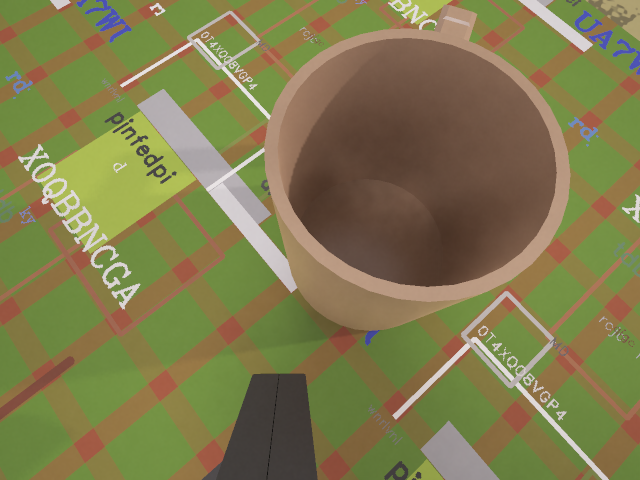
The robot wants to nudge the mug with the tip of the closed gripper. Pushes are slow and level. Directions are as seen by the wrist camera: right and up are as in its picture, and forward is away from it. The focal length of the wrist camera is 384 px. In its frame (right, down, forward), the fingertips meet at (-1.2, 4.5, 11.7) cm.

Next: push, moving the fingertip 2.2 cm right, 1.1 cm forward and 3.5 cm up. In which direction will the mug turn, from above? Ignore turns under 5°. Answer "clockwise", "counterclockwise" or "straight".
straight
